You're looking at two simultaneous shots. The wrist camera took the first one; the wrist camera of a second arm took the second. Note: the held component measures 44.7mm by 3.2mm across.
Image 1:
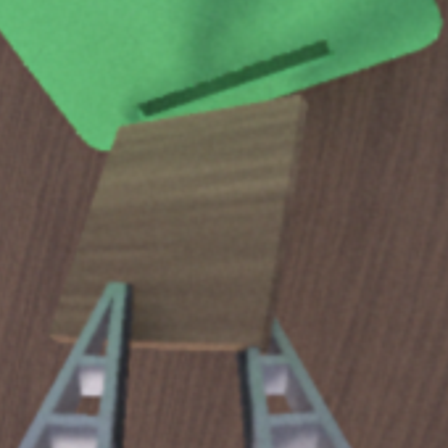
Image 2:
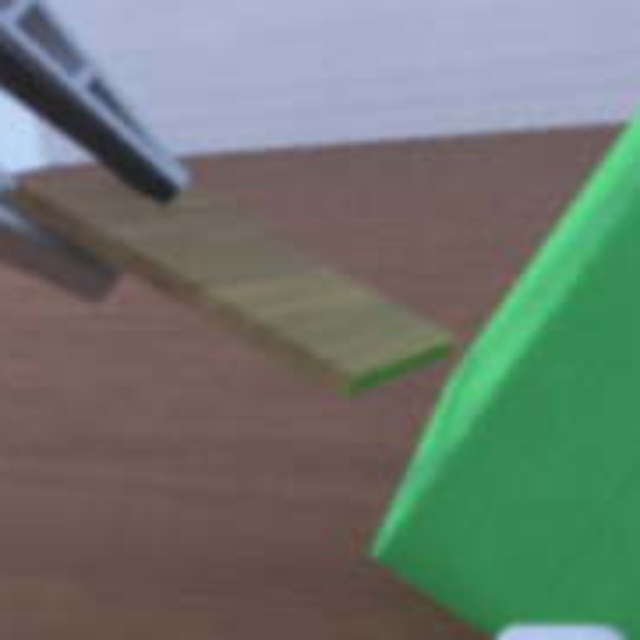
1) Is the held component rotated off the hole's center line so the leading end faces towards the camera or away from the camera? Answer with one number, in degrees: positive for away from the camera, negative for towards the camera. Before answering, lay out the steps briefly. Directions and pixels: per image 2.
If it were straight, the held component would be seen about 89° from end-on
It's seen about 102° from end-on
Its back end leans 102 - 89 = 13° away from the camera, so its leading end points towards the camera
Final answer: -13
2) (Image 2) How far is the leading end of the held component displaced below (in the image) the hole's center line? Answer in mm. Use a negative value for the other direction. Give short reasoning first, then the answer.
Leading end at [406, 366], hole at [451, 401]
Gap along the axis ≈ 7.4 mm
Pushed straight in, it lands at [452, 397]
Its miss has a component of 4.2 px up in the image
Scale that way ≈ 7.52 px/mm
Offset = 4.2 / 7.52 = 0.6 mm
Final answer: -0.6
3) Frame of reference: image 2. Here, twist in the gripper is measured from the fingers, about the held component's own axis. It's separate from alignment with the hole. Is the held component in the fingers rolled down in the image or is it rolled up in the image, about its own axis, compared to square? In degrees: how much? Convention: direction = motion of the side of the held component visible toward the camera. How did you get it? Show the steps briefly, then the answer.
Across its leading end, its midline runs from [401, 376] to [412, 355]
Square in the fingers, that would run from [404, 374] to [409, 357]
So it's rolled about 30° up in the image
Final answer: Up, 30 degrees
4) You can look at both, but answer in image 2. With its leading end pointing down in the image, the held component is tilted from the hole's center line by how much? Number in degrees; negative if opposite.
-5
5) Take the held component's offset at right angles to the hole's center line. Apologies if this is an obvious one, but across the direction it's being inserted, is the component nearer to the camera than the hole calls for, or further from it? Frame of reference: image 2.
further
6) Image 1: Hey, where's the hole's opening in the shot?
[230, 82]
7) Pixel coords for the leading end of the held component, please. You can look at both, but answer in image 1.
[206, 115]
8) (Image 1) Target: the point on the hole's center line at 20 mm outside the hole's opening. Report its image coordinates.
[224, 145]
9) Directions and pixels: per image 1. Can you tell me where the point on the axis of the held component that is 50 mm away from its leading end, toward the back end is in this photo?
[149, 339]
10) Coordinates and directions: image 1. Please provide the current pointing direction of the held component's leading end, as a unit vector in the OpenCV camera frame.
[0.20, -0.75, 0.62]
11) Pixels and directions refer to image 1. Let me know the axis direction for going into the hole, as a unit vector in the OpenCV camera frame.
[0.09, -0.61, 0.79]
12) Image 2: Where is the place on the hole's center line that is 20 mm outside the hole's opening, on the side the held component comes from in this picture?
[325, 315]
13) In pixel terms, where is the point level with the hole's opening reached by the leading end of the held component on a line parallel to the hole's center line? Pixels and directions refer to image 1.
[209, 93]
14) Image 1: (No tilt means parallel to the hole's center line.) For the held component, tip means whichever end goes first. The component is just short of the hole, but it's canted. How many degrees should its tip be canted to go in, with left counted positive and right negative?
+6°
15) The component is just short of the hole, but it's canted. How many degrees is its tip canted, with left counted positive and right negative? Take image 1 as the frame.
-6°
